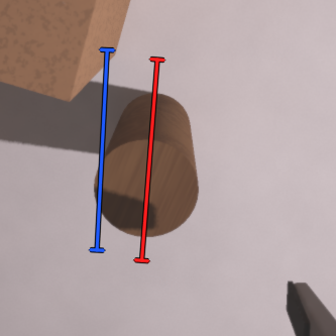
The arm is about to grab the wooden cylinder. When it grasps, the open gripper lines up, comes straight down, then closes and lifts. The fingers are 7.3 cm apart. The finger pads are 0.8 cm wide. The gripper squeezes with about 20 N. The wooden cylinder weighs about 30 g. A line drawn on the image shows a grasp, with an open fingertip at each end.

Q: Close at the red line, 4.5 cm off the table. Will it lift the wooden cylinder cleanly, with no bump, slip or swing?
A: Yes
